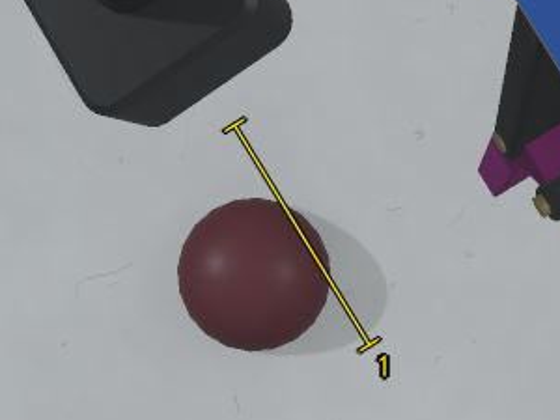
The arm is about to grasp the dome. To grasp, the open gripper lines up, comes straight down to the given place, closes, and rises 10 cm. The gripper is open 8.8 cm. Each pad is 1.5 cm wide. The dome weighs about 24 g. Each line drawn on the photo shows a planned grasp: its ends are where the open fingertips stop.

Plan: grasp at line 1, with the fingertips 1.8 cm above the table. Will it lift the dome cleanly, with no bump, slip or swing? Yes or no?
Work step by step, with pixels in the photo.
Open fingertips: [234, 125] and [369, 344]
Way in: clear.
The fingers overlap it by 0.6 cm from their tips.
They meet a corner or a slope.
That's too steep for friction to hold.
Answer: No
